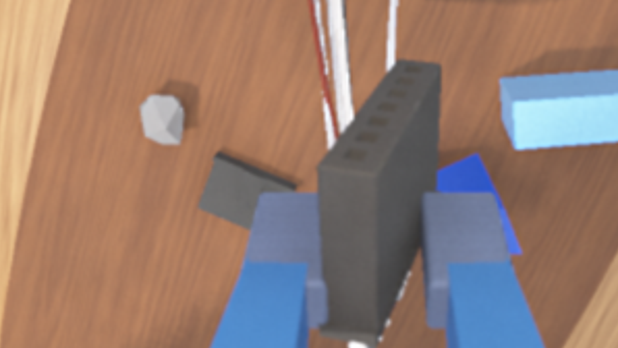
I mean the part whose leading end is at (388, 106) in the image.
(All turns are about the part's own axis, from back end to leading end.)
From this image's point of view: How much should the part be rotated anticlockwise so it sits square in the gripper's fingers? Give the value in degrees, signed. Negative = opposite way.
17
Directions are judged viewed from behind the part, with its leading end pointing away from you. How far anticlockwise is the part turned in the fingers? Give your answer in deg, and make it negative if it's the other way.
17
